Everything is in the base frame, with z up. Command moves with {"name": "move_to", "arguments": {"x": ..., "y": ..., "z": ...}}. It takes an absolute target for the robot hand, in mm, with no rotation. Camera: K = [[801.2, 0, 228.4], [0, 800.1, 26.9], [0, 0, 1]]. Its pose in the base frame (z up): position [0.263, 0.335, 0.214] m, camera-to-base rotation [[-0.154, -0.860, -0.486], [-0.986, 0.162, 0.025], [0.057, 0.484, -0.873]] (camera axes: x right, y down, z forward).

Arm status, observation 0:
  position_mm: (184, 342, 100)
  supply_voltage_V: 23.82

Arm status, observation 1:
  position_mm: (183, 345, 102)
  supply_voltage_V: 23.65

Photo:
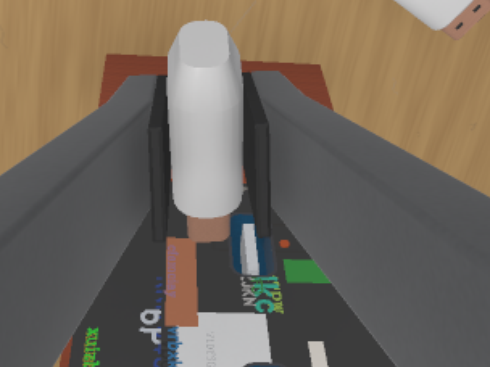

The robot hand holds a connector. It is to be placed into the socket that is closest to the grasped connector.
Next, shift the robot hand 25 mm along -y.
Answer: {"name": "move_to", "arguments": {"x": 183, "y": 320, "z": 102}}
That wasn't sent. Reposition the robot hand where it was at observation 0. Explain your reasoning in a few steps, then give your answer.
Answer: Now at (183, 345, 102)
Move by (1, -3, -2)
x: 183 + 1 = 184
y: 345 - 3 = 342
z: 102 - 2 = 100
So: {"name": "move_to", "arguments": {"x": 184, "y": 342, "z": 100}}
